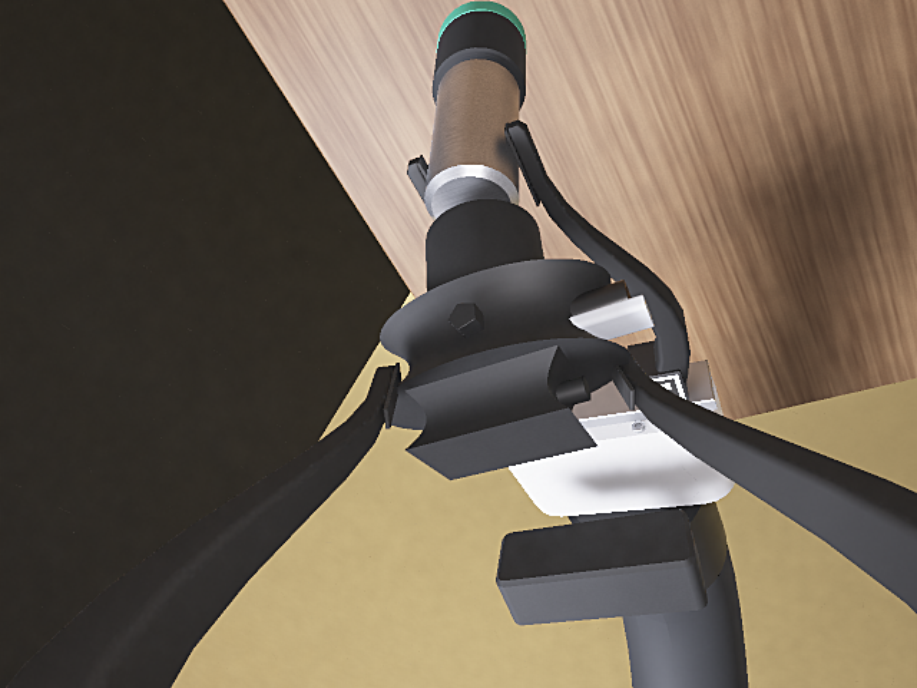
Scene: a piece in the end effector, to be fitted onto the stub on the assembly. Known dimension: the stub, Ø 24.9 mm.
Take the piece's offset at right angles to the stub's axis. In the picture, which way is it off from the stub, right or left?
right
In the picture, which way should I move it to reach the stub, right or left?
left
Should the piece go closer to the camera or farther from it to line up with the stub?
Closer
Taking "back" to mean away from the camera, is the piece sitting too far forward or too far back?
too far back
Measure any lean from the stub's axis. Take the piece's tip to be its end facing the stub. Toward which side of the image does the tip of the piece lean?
Left
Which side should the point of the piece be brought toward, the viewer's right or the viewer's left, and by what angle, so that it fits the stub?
The viewer's right, 6°
